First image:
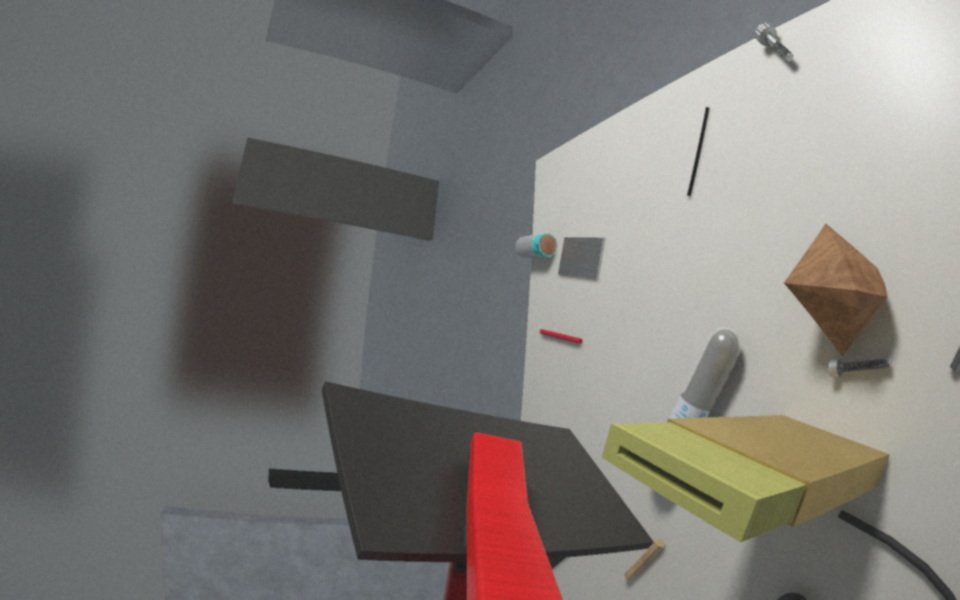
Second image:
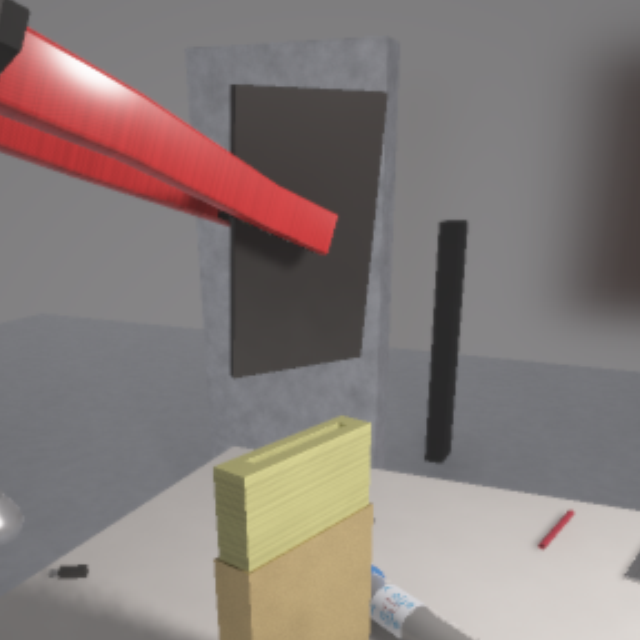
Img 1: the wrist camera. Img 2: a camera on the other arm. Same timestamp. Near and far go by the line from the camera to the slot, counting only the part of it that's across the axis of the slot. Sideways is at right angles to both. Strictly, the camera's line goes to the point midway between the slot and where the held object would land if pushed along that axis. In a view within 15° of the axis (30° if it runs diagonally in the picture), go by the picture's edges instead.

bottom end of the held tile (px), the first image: x=606, y=484
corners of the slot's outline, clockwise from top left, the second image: x=246, y=460, x=339, y=422, x=346, y=424, x=254, y=463
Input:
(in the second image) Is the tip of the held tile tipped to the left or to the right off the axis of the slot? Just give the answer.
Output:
left
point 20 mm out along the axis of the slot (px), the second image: x=299, y=395
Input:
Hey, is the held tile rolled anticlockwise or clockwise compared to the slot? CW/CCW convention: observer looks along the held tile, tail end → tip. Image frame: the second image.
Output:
clockwise
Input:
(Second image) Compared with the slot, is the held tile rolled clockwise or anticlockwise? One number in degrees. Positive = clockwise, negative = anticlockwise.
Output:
19.1
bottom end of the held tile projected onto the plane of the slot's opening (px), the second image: x=299, y=441
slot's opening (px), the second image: x=299, y=441
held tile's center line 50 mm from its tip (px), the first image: x=494, y=477
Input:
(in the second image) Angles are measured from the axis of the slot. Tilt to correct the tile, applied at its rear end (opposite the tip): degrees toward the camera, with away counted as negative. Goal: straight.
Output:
-8.3°
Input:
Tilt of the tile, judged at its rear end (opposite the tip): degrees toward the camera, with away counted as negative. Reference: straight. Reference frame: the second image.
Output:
8.3°
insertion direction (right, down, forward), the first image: [0.88, 0.15, 0.45]
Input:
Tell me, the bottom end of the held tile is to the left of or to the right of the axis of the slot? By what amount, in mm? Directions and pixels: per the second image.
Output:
left, 0.2 mm
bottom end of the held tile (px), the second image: x=298, y=366
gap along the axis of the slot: 32.3 mm
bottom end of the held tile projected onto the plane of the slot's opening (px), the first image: x=665, y=477
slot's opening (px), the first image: x=665, y=476
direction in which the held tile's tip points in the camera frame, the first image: [0.81, 0.27, 0.51]
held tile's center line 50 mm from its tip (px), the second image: x=305, y=238
